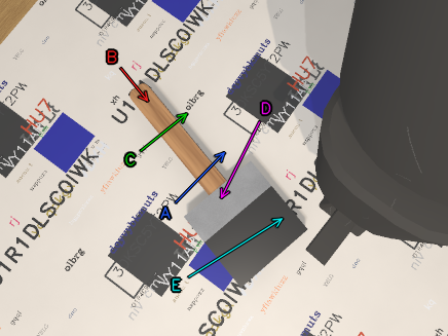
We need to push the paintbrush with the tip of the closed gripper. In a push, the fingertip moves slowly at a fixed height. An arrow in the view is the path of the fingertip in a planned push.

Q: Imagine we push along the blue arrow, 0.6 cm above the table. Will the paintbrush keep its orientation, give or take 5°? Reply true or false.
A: false
